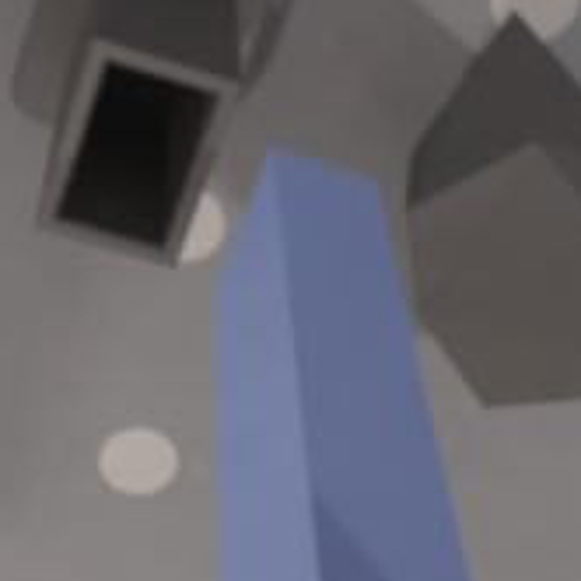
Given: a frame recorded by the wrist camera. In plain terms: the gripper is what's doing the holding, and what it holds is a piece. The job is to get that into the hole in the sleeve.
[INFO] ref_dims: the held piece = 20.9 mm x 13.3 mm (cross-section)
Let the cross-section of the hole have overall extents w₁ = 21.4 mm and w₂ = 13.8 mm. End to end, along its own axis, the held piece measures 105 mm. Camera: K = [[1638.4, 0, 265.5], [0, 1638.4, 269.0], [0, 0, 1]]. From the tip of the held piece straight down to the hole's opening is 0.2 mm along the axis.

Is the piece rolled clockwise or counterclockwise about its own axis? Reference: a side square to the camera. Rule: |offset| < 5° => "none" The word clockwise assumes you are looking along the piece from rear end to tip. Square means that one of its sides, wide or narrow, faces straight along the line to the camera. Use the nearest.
clockwise
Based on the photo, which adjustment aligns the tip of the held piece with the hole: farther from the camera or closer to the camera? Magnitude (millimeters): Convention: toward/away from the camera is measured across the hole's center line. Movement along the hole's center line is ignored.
11.0 mm closer
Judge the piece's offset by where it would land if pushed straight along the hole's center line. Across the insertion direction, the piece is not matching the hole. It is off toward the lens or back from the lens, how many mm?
Back from the lens, 11.0 mm.
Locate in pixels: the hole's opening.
(136, 157)
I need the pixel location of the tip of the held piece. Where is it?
(292, 236)
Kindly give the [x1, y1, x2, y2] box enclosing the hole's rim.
[56, 60, 219, 249]
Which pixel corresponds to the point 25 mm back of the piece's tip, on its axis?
(304, 337)
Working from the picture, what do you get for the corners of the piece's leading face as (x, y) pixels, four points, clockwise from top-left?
(271, 145), (374, 180), (311, 322), (212, 291)
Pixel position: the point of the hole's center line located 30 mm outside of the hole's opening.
(127, 273)
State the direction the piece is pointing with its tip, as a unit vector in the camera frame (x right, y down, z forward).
[-0.04, -0.46, 0.89]
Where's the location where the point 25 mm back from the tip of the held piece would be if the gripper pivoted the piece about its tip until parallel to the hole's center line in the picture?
(304, 337)
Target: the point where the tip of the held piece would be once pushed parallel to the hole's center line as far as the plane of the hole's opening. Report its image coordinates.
(292, 236)
